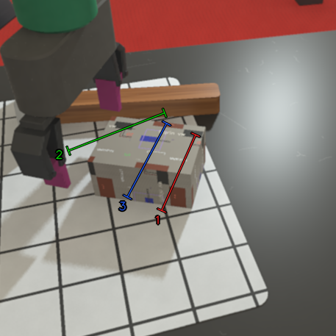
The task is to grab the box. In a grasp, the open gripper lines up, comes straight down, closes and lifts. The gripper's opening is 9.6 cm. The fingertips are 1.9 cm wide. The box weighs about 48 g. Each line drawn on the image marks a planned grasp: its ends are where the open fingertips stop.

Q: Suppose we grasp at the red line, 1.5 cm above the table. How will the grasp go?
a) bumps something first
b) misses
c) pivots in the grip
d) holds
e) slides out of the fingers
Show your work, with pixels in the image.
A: Open fingertips: [161, 210] and [195, 134]
Way in: clear.
The fingers overlap it by 2.4 cm from their tips.
Width at the pads: 6.0 cm
Once gripped, the pads press on it head-on.
Weight: about 48 g
Center of mass: [150, 161], 2.5 cm horizontally from the middle of where it's gripped
The pads can hold that.
Answer: d
